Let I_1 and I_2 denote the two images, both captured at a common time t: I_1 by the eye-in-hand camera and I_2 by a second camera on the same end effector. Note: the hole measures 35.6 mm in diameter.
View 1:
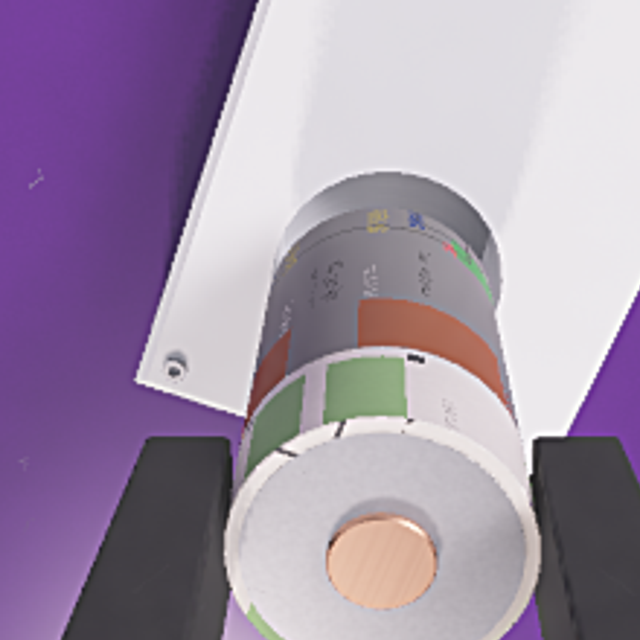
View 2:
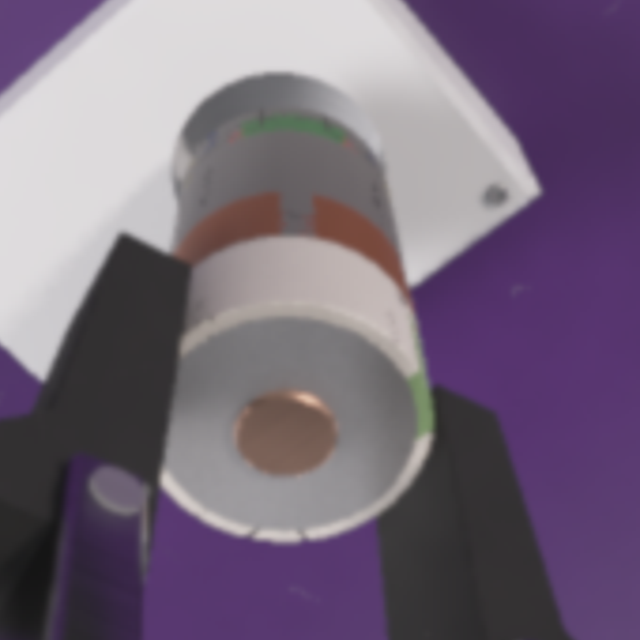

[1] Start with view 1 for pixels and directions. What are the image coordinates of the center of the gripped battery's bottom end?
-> (379, 312)
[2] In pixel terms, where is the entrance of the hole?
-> (386, 281)
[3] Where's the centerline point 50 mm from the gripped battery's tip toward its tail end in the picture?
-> (380, 499)
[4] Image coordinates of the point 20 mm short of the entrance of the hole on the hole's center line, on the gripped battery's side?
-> (388, 337)
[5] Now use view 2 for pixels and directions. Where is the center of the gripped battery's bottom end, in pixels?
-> (284, 205)
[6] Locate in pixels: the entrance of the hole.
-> (278, 173)
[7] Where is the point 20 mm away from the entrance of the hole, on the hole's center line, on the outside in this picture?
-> (277, 225)
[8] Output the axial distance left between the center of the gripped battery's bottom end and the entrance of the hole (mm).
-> 11.4 mm
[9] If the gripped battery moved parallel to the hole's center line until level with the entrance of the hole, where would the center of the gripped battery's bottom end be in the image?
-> (284, 176)
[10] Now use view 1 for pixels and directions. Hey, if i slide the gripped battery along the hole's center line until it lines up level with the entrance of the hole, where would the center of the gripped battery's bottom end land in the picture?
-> (379, 281)
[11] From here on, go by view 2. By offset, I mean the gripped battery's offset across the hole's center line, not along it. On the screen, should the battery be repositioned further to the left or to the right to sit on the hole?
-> It should be repositioned further to the left.
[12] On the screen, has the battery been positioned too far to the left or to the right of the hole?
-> It has been positioned too far to the right.
